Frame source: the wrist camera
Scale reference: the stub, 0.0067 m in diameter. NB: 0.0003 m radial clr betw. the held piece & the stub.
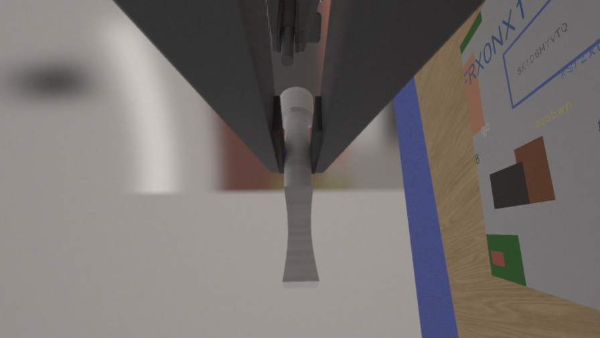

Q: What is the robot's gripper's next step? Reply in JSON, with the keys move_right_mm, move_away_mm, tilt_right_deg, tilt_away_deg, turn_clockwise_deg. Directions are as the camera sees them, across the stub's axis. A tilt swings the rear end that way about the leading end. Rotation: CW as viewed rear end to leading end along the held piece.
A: {"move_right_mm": -5.2, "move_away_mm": -2.0, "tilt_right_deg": -1, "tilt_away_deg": 1, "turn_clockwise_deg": 0}
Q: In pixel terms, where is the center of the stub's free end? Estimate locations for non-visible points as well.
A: (287, 61)
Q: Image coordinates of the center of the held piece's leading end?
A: (296, 100)
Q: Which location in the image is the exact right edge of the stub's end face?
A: (293, 61)
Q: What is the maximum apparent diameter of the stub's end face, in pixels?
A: 12
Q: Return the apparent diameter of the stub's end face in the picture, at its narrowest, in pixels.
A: 11
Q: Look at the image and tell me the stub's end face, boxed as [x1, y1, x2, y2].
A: [281, 55, 293, 66]
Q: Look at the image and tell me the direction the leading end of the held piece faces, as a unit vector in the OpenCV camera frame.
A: [-0.03, -0.83, 0.56]
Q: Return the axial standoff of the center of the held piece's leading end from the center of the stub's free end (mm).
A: 29
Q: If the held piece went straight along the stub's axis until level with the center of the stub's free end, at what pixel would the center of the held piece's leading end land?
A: (296, 64)
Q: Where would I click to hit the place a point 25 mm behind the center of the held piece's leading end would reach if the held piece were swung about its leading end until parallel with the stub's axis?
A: (295, 139)
